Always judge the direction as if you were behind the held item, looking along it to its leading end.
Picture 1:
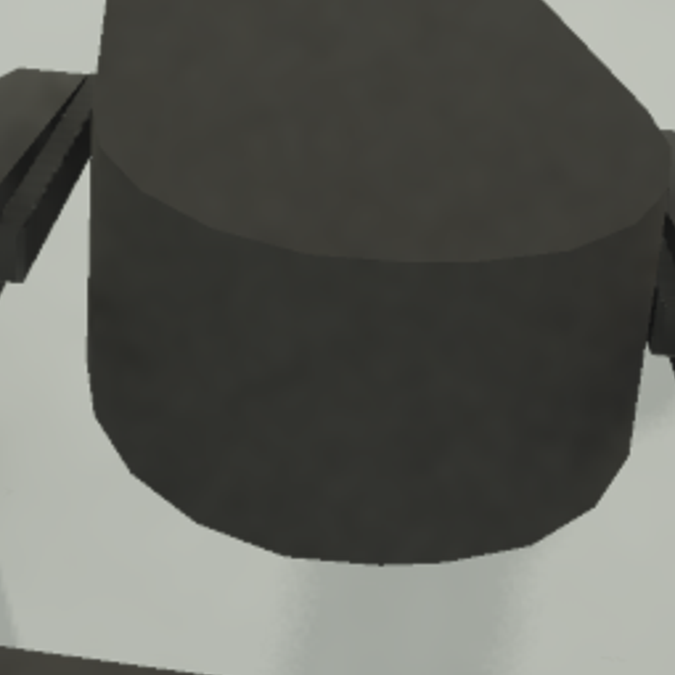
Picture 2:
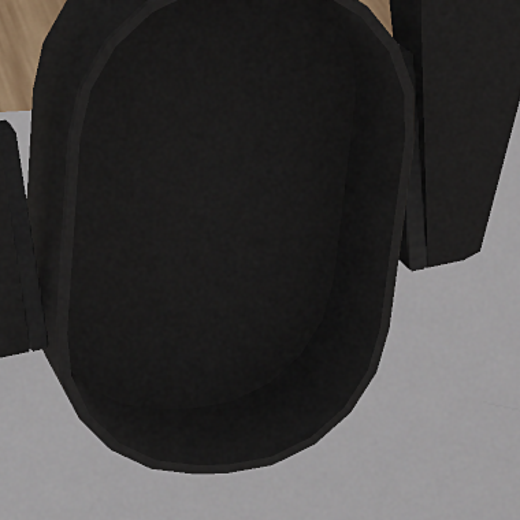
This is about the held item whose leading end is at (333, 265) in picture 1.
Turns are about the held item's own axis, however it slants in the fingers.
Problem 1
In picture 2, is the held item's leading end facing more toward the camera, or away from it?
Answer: Toward

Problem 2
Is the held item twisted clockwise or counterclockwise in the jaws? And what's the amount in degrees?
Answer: Counterclockwise, 12°
